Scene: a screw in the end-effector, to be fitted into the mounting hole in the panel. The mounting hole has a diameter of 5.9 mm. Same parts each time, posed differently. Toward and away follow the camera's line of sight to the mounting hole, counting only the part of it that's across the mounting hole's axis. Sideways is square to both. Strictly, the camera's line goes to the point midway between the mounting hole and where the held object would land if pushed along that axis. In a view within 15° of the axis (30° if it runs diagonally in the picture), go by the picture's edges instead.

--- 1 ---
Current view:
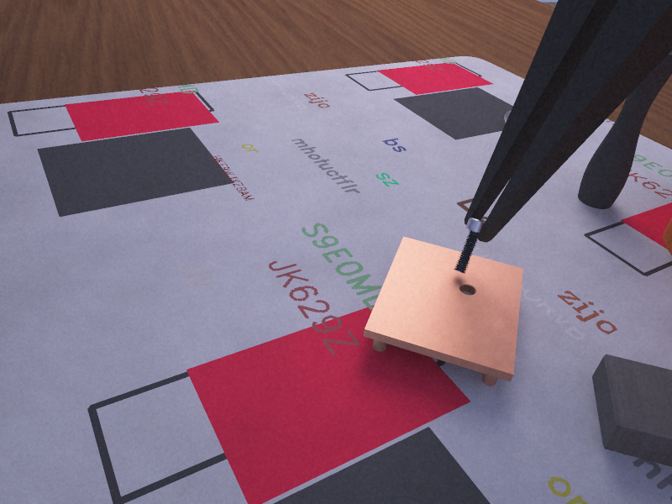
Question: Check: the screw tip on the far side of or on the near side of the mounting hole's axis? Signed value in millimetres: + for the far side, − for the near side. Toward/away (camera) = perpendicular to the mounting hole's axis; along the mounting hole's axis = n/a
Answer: 6

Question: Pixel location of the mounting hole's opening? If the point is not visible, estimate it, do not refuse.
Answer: (467, 289)

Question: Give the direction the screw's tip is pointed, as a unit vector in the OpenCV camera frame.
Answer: [-0.34, 0.94, 0.11]

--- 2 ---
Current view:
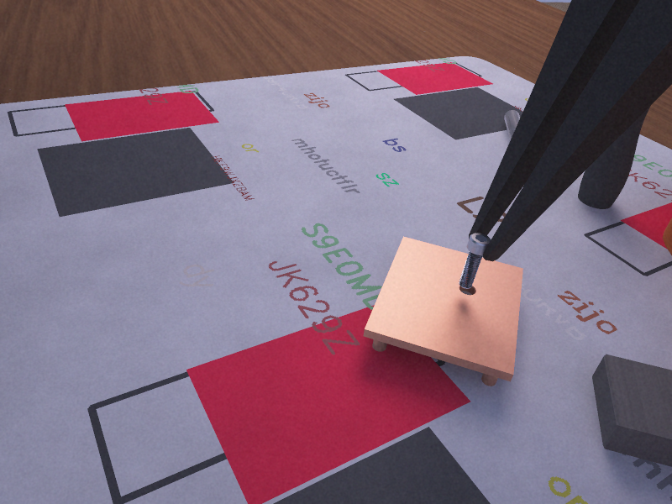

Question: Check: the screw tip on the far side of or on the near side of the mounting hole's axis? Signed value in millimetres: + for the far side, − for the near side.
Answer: -4

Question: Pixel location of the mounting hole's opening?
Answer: (467, 289)

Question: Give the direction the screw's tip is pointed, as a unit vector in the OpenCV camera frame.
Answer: [-0.13, 0.80, 0.59]

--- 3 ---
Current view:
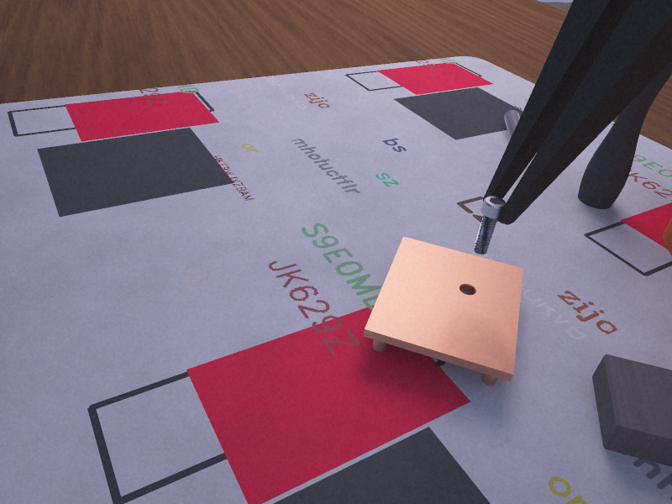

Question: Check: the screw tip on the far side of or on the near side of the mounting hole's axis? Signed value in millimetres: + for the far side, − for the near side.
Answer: 0

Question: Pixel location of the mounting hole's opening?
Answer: (467, 289)

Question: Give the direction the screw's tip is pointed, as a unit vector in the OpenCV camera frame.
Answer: [-0.09, 0.79, 0.60]

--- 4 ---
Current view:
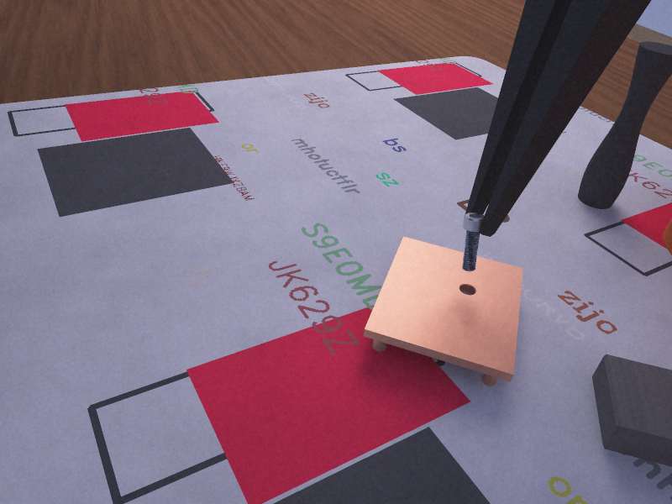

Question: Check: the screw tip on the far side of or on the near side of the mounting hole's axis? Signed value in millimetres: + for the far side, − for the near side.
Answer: 0

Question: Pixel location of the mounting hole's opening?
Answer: (467, 289)

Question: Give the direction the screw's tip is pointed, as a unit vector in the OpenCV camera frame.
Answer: [-0.01, 0.90, 0.43]

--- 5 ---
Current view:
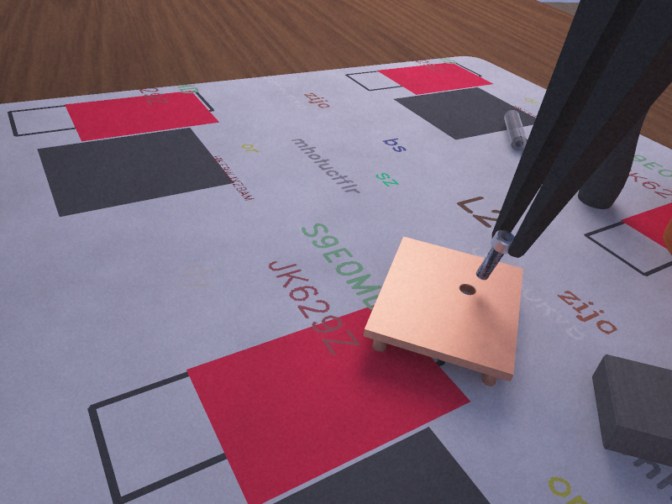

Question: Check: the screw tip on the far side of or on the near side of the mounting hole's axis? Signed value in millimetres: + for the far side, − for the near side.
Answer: 3

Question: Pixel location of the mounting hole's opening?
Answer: (467, 289)

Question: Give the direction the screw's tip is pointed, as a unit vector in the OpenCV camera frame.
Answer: [-0.22, 0.66, 0.72]
